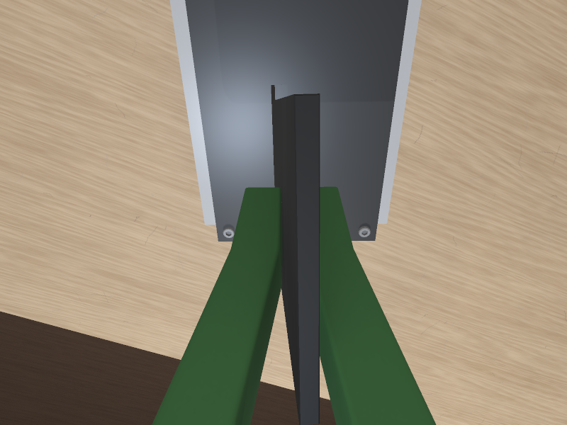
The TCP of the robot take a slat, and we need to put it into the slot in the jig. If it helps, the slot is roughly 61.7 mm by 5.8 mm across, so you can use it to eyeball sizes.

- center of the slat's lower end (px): (280, 183)
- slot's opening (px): (280, 164)
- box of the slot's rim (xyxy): [270, 84, 289, 227]
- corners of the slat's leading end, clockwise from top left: (272, 101), (283, 100), (286, 257), (277, 257)
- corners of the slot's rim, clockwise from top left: (270, 84), (287, 84), (289, 227), (275, 227)
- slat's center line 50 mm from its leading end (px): (291, 223)
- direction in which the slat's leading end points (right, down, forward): [-0.07, -0.27, 0.96]
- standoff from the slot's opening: 12 mm
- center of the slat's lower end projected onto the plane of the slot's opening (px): (280, 169)

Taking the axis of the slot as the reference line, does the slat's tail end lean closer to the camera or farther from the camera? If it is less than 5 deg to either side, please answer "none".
closer

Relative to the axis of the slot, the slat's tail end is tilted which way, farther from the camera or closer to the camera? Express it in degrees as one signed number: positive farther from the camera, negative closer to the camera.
-17

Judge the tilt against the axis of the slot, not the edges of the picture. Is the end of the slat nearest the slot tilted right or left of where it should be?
left

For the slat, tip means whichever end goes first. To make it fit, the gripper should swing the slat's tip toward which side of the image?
Right

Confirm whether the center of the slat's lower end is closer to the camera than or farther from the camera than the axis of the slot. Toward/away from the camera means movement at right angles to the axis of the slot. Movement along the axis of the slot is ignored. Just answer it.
farther

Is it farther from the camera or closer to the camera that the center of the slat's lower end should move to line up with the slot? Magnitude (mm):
closer, 2 mm
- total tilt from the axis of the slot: 17 deg
